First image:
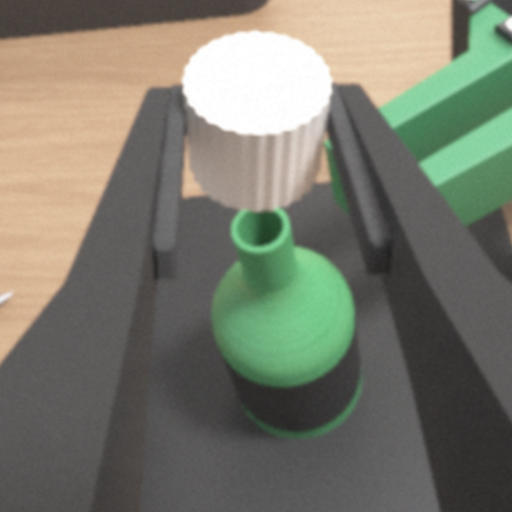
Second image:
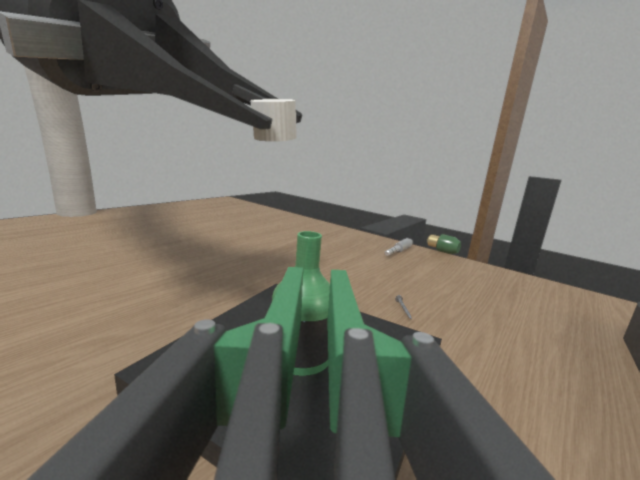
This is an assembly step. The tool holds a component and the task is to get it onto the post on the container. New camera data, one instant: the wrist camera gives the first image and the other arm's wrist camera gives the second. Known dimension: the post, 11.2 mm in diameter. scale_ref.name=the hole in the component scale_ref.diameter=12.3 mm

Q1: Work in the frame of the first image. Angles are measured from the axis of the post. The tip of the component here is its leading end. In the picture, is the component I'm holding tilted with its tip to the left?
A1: Yes

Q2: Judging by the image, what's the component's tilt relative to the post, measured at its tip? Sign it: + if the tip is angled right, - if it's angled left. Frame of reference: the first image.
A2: -10°

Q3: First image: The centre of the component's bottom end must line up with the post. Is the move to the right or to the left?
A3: Left

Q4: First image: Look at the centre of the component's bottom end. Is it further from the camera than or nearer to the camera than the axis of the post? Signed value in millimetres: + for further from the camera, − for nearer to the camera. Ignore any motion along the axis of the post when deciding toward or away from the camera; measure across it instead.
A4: -18
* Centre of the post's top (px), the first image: [259, 226]
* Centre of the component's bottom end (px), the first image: [254, 158]
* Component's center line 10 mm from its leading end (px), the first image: [256, 107]
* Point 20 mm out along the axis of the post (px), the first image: [242, 160]
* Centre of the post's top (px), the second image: [309, 234]
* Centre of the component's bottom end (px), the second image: [275, 138]
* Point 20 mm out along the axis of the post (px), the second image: [312, 190]
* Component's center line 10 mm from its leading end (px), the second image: [273, 113]
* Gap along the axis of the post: 41 mm
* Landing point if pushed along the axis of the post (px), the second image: [272, 228]
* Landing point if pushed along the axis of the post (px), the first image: [290, 306]

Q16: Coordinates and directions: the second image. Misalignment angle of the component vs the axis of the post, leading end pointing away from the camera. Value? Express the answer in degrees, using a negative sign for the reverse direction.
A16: +8
